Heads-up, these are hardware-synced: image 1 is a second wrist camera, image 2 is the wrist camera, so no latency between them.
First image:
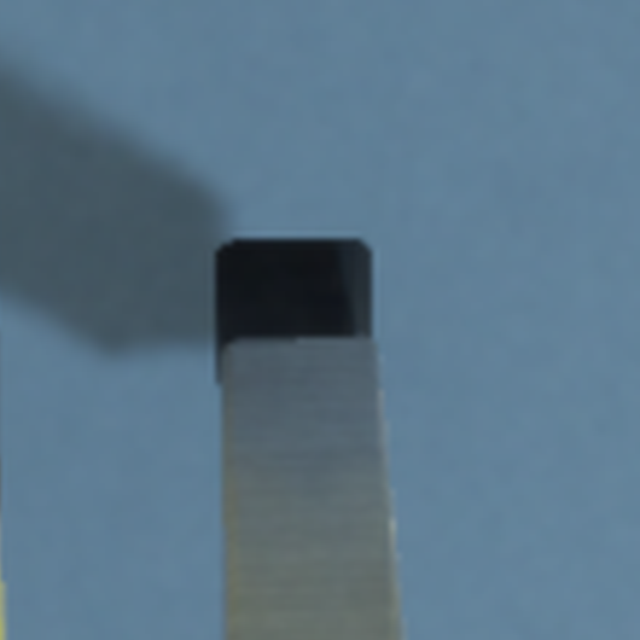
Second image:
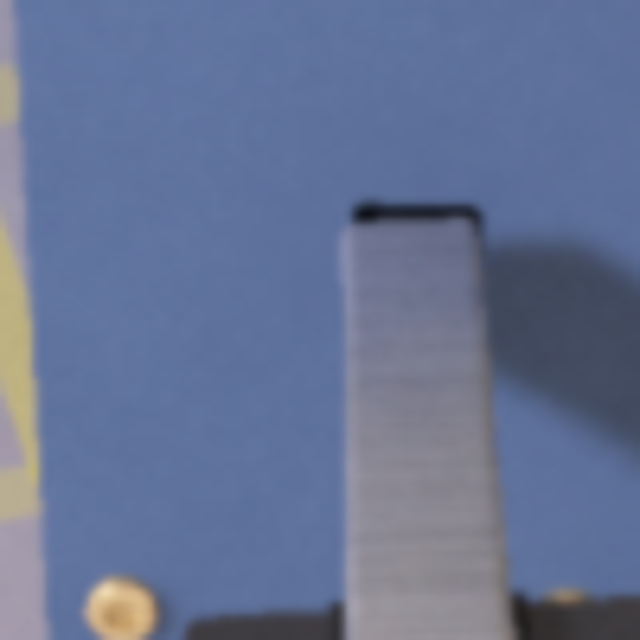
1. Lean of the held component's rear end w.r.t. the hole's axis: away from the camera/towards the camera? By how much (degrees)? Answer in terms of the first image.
4 degrees away
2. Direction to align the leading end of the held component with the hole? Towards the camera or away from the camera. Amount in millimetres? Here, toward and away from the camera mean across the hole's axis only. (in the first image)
2.7 mm towards
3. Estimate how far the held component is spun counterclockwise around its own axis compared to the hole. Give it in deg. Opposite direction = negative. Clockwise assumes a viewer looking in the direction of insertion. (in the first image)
3
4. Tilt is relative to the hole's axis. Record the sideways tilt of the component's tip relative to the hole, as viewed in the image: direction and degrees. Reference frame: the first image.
Right, 3°
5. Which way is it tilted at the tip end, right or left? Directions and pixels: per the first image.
right
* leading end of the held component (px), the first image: (303, 410)
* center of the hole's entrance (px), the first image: (293, 316)
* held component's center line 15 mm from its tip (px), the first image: (308, 520)
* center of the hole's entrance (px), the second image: (416, 265)
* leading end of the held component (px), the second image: (413, 282)
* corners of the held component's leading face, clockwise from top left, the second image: (342, 221), (477, 215), (482, 341), (350, 348)
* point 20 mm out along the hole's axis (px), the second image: (407, 407)
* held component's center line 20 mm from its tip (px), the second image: (419, 407)
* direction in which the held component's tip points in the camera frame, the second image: [-0.03, -0.53, 0.85]
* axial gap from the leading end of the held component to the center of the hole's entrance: 8.3 mm
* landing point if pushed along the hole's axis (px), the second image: (416, 226)
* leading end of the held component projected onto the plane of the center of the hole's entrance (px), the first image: (293, 365)
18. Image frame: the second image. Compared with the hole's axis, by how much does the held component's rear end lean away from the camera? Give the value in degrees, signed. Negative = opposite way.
-4
